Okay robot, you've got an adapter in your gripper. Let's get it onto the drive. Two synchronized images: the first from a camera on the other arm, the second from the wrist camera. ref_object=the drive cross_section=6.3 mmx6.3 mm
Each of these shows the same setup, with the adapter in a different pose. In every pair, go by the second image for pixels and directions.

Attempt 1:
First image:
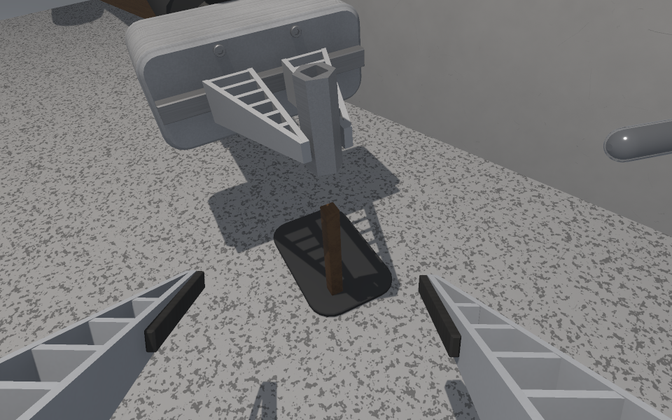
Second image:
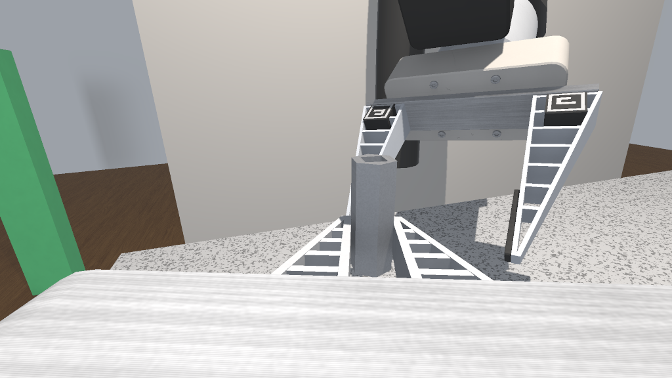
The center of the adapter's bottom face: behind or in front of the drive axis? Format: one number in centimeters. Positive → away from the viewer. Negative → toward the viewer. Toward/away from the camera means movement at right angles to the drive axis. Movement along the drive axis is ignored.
0.2

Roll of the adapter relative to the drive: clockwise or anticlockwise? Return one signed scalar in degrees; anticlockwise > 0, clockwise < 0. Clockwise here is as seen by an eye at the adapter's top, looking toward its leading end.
13

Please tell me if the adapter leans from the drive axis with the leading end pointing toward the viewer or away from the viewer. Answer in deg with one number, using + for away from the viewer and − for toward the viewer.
0

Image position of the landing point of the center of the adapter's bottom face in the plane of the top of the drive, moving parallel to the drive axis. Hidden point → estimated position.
(371, 324)

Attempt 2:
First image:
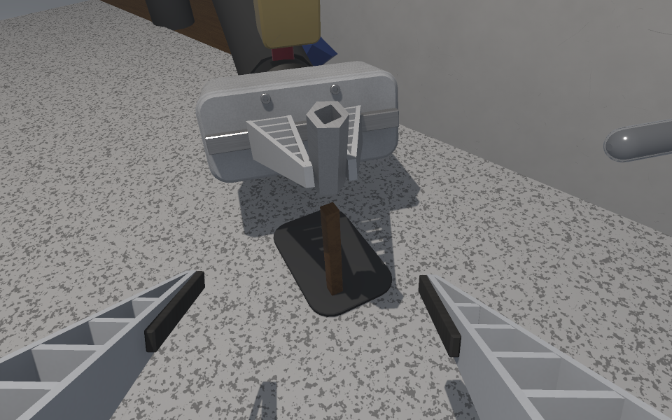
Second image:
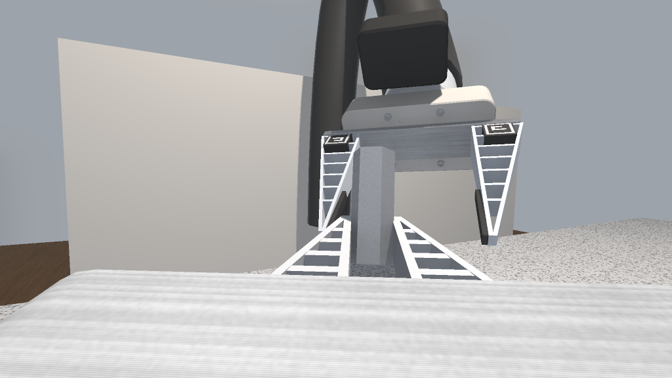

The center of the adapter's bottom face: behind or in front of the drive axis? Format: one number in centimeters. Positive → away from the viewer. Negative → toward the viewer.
-0.1

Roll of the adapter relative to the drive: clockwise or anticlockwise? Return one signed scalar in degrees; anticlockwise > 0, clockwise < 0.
5

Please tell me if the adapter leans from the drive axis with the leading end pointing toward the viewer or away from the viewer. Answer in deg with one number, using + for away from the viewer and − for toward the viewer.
-15

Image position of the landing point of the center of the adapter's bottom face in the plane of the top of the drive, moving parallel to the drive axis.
(369, 304)

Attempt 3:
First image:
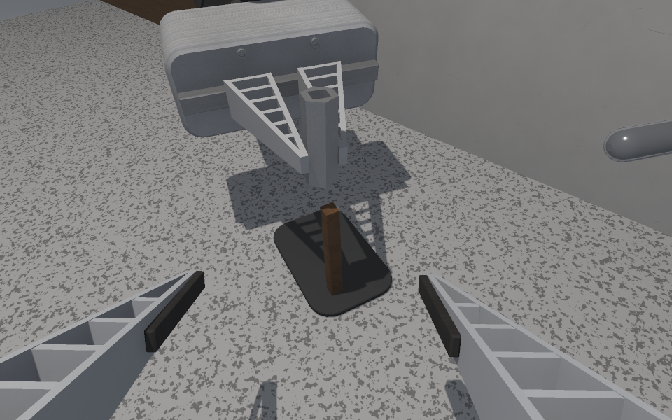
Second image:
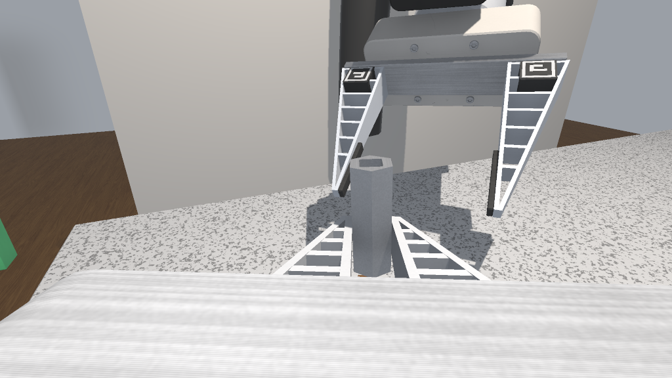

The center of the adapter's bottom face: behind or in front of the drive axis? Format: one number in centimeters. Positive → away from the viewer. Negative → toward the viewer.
-0.6

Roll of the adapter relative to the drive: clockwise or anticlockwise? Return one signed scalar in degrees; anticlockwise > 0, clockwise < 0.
-7

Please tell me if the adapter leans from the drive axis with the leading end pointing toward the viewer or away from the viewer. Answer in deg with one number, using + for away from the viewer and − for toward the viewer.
1

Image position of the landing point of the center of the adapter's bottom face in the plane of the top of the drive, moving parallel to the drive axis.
(370, 292)

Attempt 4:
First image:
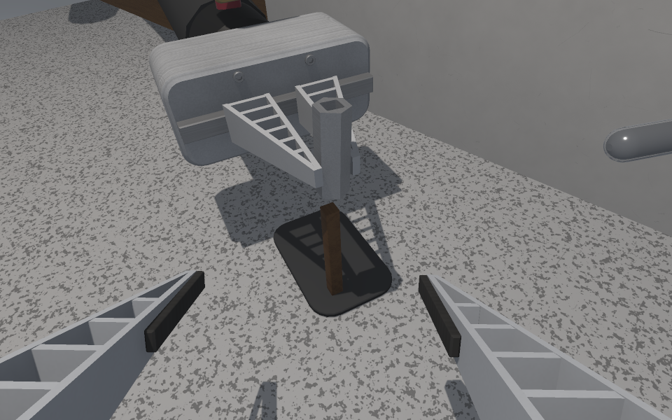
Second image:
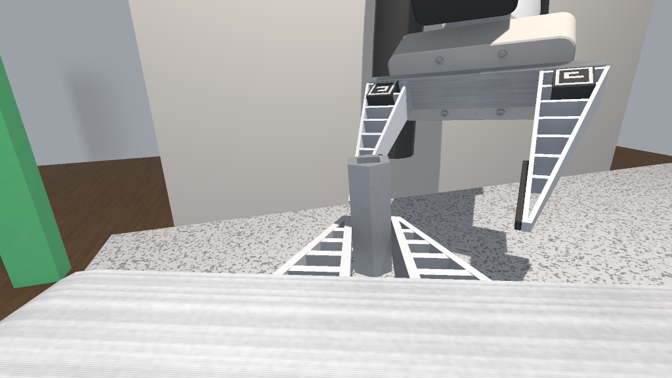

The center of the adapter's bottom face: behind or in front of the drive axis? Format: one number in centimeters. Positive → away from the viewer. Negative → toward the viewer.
0.1

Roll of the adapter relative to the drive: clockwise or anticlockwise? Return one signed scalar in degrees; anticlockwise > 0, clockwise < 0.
-1

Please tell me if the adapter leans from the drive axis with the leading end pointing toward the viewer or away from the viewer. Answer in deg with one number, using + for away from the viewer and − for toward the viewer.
1

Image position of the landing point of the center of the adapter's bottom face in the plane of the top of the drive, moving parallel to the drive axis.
(372, 291)
